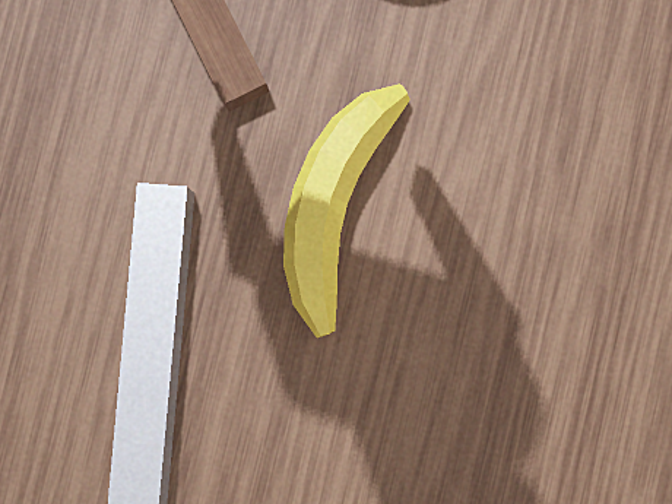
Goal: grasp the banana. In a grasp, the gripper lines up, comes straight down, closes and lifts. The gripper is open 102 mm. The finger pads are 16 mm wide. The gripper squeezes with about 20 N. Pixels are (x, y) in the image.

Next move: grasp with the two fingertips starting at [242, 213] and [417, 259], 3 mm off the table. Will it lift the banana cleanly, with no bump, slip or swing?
Yes.
